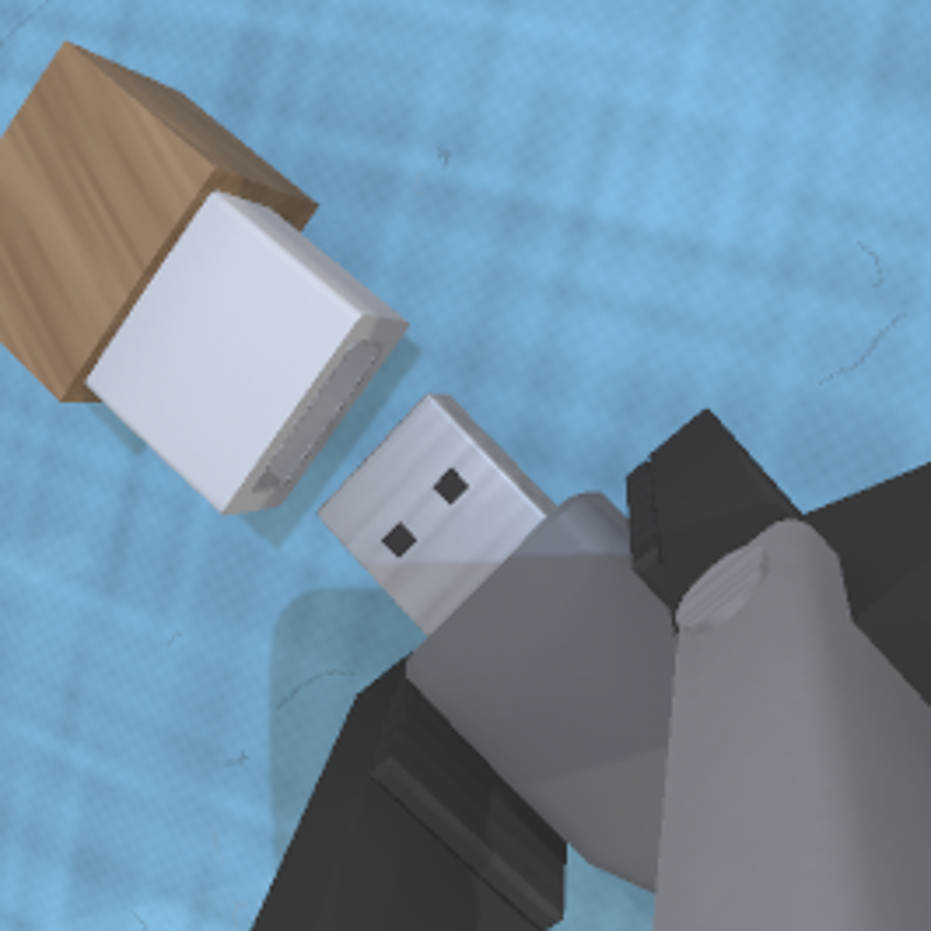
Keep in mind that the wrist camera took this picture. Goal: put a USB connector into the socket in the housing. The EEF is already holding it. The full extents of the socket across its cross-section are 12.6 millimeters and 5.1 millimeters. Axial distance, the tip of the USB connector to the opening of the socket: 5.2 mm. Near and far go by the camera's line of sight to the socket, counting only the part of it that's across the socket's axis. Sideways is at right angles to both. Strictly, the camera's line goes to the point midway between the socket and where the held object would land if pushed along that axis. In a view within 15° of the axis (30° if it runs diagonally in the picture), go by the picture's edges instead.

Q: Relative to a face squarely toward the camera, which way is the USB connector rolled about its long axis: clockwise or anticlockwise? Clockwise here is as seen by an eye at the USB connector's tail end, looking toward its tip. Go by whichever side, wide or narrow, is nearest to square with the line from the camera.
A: anticlockwise

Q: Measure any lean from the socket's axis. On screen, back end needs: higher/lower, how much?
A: Higher, 7°

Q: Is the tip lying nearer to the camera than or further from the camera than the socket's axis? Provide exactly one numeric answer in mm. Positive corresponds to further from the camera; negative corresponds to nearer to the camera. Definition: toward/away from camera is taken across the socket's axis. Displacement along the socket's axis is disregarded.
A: +0.1

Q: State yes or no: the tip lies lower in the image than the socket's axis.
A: no

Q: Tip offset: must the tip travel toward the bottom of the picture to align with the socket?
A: yes
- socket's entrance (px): (317, 417)
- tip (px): (381, 452)
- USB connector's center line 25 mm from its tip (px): (632, 714)
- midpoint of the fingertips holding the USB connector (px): (596, 636)
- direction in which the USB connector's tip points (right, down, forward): [-0.70, -0.68, 0.22]
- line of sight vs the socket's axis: 72°
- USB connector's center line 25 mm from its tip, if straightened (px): (662, 682)
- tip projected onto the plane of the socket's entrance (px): (327, 406)
